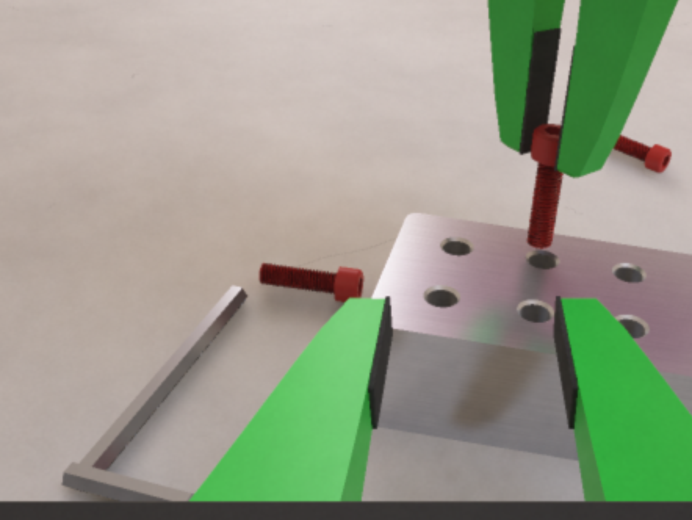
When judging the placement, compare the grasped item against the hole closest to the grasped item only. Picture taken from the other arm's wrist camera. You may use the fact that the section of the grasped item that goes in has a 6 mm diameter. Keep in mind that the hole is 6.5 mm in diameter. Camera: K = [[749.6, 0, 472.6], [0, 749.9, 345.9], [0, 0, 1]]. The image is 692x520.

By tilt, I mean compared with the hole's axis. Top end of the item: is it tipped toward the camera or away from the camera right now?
away

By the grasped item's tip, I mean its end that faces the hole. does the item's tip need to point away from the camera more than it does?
yes

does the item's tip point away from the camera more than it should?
no

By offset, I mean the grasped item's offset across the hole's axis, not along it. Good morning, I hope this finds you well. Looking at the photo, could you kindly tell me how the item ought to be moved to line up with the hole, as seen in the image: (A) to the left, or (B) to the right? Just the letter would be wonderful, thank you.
B

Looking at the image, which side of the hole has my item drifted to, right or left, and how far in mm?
Left, 1 mm

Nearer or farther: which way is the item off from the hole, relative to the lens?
Farther

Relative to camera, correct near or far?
Near
